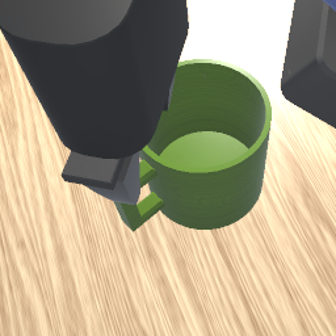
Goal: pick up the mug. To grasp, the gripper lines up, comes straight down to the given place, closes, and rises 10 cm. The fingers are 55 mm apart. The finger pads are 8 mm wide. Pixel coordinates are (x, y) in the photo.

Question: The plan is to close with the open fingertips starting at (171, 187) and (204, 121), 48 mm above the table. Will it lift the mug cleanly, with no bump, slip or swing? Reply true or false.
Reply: false
